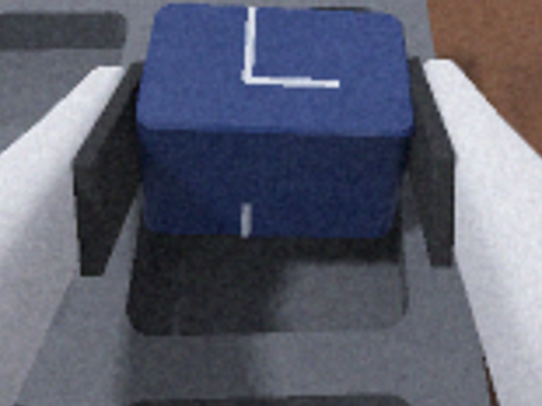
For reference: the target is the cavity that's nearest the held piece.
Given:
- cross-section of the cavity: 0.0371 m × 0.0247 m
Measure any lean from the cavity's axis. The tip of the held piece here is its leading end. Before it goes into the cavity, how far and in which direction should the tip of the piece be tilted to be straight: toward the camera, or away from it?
3° away from the camera

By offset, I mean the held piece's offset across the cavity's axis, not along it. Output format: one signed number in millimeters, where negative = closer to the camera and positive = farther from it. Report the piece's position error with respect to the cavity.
9.8

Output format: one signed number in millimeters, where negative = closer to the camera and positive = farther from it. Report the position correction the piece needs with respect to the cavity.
-9.8

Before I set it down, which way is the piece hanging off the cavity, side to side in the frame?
Right

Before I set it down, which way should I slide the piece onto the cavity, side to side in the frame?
Left

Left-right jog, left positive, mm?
0.9 mm

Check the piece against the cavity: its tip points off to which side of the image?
Left

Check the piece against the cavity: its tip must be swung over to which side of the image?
Right

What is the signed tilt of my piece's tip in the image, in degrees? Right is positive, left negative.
-6°
